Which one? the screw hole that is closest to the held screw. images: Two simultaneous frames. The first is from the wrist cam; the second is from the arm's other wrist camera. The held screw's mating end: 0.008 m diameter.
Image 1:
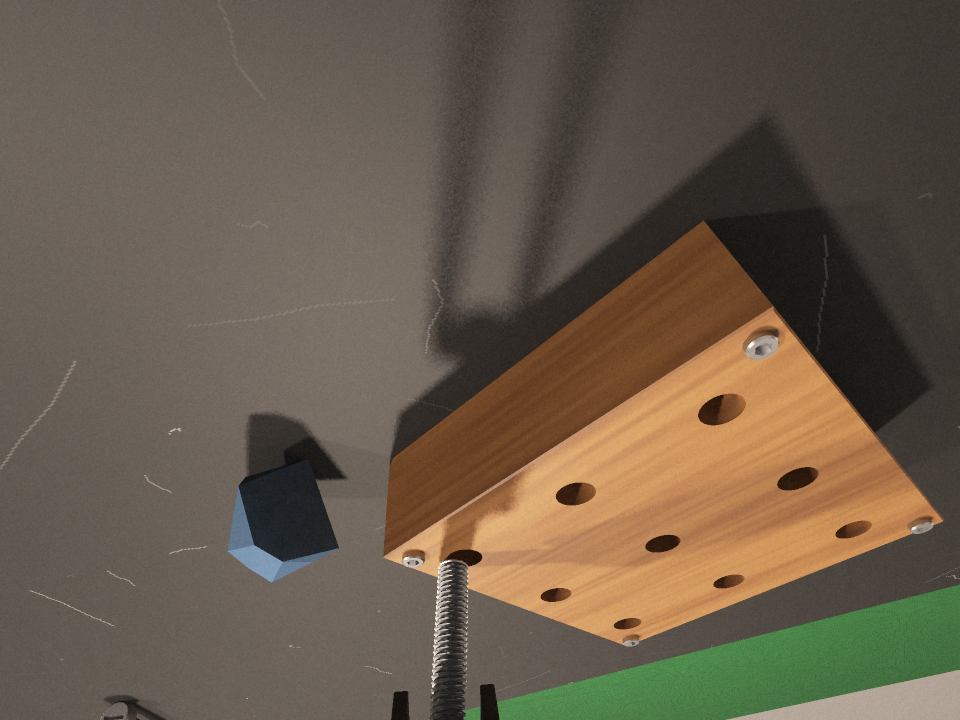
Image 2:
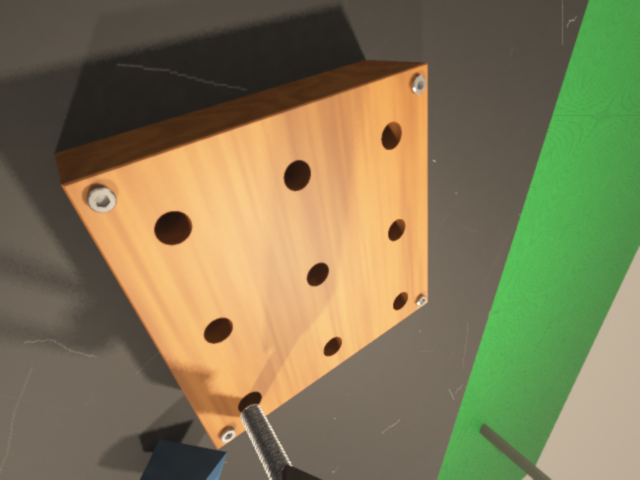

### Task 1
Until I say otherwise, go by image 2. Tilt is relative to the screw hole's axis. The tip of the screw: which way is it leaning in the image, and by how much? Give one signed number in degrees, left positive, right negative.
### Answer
-3°
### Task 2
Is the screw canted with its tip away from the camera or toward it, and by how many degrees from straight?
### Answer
Tip toward the camera, 2°
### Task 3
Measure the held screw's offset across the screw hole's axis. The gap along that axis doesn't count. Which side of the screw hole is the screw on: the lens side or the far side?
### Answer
the far side
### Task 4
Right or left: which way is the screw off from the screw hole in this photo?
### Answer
It's off to the left.
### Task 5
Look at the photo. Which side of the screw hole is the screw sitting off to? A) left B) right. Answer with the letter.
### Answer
A
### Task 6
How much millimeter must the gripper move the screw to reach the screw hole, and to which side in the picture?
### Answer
1.6 mm to the right
